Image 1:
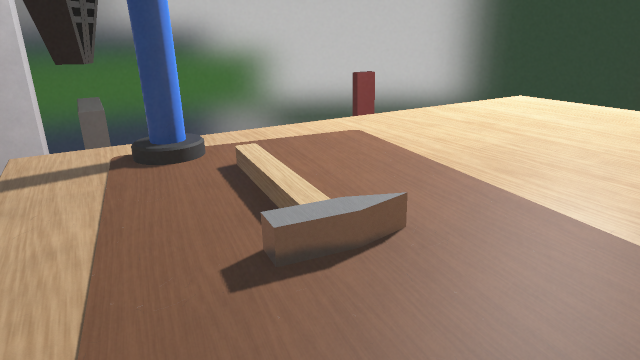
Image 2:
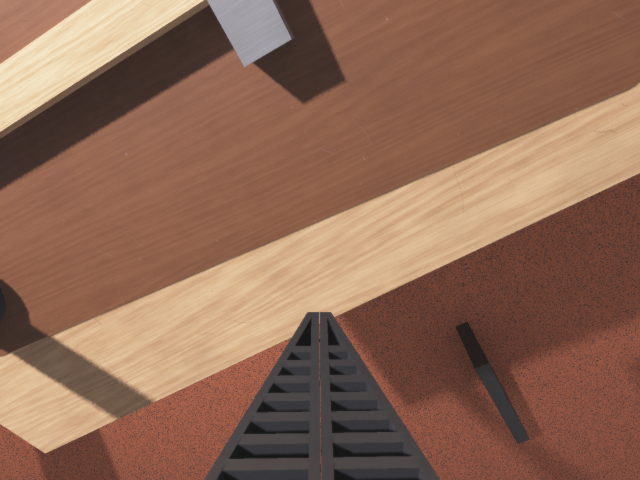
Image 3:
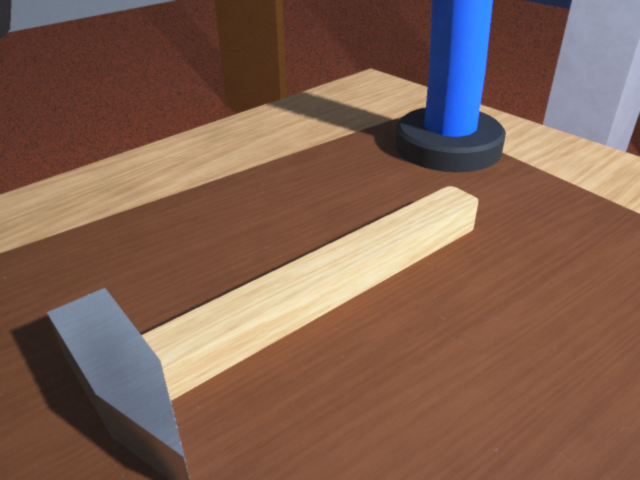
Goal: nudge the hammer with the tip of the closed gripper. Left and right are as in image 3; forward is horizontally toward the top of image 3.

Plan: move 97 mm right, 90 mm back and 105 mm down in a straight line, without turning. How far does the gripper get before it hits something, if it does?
All the way
